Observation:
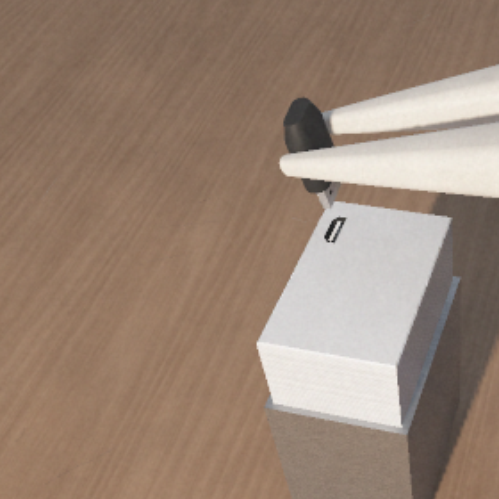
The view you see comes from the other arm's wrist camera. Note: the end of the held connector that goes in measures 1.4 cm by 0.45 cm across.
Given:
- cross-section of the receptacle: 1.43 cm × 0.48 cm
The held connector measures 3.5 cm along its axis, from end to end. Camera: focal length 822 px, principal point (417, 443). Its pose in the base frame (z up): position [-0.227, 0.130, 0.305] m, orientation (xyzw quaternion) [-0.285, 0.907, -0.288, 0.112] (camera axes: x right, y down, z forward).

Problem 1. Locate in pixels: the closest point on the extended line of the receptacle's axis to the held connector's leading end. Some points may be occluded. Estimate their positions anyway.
(329, 194)
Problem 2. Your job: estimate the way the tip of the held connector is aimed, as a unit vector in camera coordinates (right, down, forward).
[0.23, 0.50, 0.83]
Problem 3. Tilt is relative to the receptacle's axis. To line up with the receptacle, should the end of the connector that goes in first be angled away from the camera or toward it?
toward
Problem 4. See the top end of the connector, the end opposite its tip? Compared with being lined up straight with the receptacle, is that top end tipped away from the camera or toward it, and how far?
Toward the camera, 2.9 degrees.
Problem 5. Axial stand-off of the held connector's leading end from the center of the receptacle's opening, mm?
15.6 mm
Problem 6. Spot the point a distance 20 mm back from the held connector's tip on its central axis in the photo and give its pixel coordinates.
(312, 149)
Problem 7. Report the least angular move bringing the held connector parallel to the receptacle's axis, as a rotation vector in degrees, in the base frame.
[10, -6, 0]
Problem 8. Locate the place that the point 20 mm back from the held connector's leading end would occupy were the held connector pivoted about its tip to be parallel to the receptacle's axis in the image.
(323, 144)
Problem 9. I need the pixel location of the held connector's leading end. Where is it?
(331, 194)
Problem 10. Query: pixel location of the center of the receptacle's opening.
(334, 229)
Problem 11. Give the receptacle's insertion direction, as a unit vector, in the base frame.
[0.00, 0.00, -1.00]
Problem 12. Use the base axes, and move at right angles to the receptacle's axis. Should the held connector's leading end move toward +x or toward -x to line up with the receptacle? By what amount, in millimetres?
+x, 1.0 mm
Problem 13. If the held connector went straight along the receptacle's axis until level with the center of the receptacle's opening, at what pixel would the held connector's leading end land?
(336, 230)
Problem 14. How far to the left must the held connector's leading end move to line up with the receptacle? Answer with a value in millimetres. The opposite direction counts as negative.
+0.7
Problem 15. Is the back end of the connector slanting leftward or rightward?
It slants leftward.
